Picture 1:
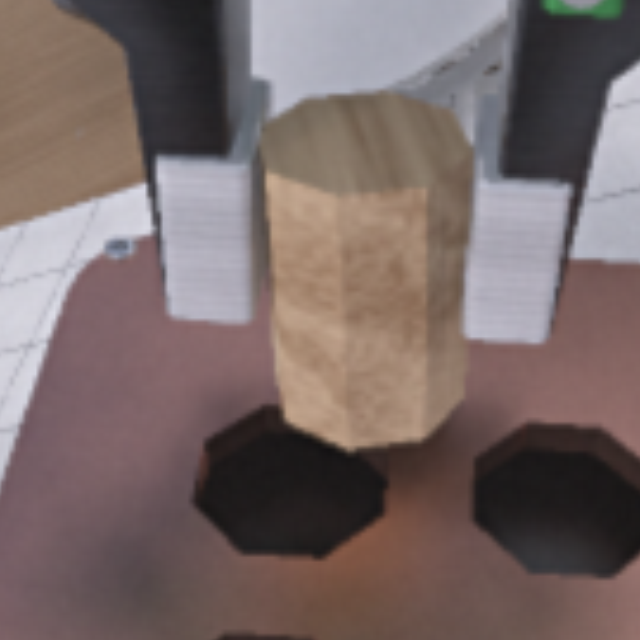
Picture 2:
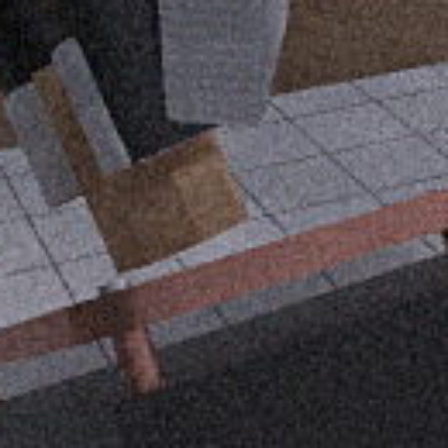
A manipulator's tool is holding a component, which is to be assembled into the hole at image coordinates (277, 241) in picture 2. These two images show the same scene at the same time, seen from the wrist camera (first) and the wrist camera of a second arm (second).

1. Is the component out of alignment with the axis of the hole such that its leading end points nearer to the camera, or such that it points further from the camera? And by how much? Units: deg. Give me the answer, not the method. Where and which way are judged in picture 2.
6° further
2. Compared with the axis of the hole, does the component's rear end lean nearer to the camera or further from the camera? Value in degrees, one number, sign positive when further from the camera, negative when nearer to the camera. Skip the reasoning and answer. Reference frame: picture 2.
-6
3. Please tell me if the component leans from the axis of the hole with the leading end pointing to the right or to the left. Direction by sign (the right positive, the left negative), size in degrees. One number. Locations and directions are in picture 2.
+6
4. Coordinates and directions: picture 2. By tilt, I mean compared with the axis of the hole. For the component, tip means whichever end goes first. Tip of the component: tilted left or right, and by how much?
Right by 6°
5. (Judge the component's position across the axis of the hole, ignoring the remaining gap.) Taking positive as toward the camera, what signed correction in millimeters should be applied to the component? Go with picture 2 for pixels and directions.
+3 mm
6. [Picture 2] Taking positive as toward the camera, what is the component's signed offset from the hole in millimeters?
-3 mm
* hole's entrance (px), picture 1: (292, 477)
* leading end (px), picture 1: (369, 385)
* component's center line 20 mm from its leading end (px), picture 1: (365, 245)
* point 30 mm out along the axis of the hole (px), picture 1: (286, 290)
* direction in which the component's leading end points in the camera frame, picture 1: [-0.01, 0.78, 0.63]
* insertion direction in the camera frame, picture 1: [-0.06, 0.68, 0.73]
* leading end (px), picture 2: (184, 244)
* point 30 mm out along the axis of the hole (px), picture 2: (219, 55)
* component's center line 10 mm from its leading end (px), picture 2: (158, 184)
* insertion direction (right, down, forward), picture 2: [0.30, 0.95, -0.01]
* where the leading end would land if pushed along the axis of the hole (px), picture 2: (192, 268)
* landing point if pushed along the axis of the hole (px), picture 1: (368, 406)
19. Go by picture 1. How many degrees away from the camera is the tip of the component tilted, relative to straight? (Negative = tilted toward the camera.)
-8°
